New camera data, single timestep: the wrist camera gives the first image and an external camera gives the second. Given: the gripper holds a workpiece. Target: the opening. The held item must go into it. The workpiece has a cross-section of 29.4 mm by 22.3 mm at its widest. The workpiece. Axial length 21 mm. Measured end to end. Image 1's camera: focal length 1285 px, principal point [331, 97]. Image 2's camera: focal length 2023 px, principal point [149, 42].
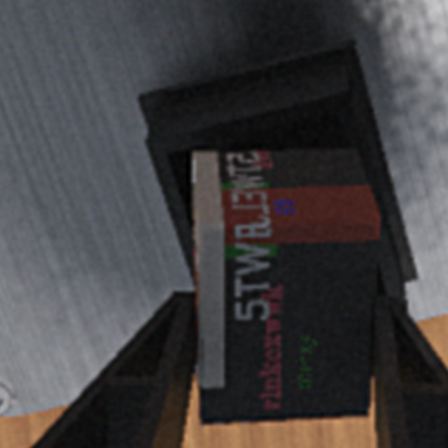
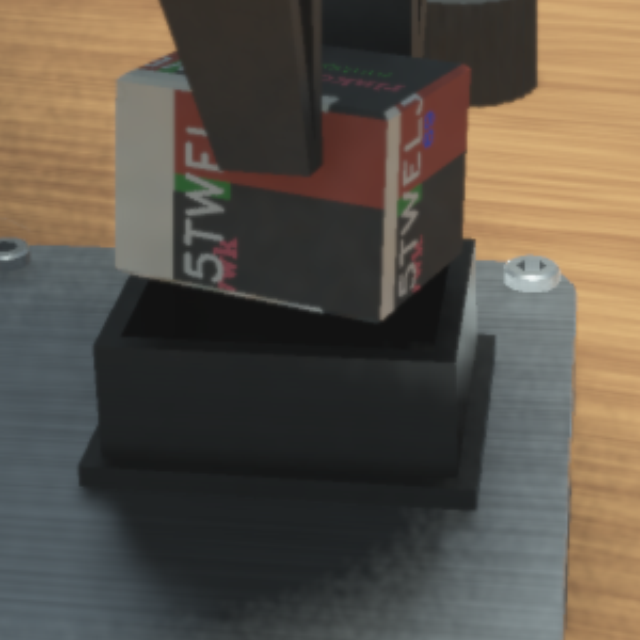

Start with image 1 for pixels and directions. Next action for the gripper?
Swing the workpiece's back end 5.9° left, pivoting on its leading end. Roll it 16.3° counterclockwise, as seen from its back end. Shift the workpiece 1 mm right. Then push it straight in.
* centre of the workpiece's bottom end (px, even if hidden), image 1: [274, 244]
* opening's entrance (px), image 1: [281, 231]
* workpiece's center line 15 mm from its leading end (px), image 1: [283, 300]
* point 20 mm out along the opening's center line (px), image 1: [278, 303]
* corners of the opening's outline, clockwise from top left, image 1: [165, 153], [336, 110], [390, 304], [229, 343]
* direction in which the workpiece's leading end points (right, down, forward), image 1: [-0.12, -0.38, 0.92]
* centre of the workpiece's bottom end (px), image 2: [290, 265]
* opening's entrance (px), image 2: [292, 290]
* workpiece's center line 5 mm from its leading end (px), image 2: [291, 219]
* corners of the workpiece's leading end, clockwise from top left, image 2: [123, 272], [216, 215], [454, 258], [377, 323]
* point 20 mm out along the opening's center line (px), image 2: [284, 112]
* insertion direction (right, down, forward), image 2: [0.06, 0.95, 0.32]
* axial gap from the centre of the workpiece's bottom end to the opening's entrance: 3 mm
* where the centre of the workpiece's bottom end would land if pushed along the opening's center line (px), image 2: [292, 294]
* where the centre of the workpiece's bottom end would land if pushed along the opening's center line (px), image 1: [274, 233]
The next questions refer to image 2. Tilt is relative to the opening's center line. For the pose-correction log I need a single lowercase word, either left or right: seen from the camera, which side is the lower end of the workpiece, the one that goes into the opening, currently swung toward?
left
